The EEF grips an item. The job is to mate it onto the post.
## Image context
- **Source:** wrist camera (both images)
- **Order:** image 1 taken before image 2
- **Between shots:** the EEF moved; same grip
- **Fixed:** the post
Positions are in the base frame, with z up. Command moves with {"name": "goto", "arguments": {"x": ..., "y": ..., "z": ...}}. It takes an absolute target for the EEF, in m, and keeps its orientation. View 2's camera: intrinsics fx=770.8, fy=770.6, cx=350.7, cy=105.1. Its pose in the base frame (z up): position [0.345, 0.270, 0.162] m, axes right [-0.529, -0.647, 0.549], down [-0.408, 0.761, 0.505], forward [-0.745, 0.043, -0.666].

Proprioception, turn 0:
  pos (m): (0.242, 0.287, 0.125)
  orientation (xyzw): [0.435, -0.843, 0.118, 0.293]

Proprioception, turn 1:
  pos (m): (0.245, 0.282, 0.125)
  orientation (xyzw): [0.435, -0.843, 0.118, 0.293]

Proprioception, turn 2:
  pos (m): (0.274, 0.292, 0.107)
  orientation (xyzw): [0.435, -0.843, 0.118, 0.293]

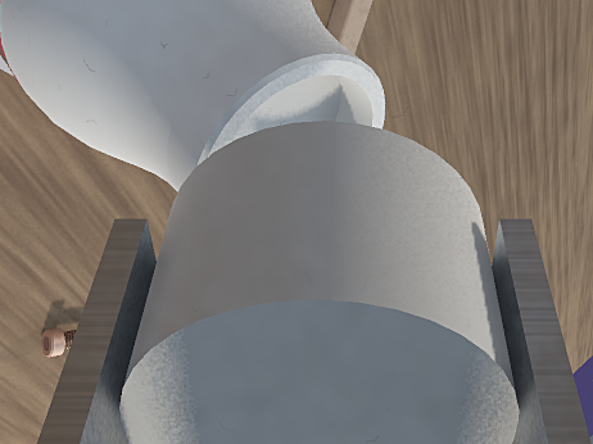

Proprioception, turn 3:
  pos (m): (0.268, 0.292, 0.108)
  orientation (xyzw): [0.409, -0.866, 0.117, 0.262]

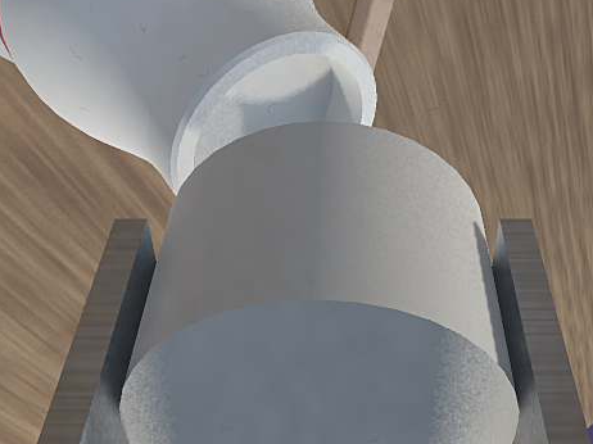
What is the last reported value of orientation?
[0.409, -0.866, 0.117, 0.262]

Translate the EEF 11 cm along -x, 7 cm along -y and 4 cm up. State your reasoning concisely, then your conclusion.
Now at (0.268, 0.292, 0.108)
Move by (-0.110, -0.070, 0.040)
x: 0.268 - 0.110 = 0.158
y: 0.292 - 0.070 = 0.222
z: 0.108 + 0.040 = 0.148
Answer: {"name": "goto", "arguments": {"x": 0.158, "y": 0.222, "z": 0.148}}

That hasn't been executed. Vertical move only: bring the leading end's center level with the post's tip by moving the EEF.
{"name": "goto", "arguments": {"x": 0.268, "y": 0.292, "z": 0.088}}
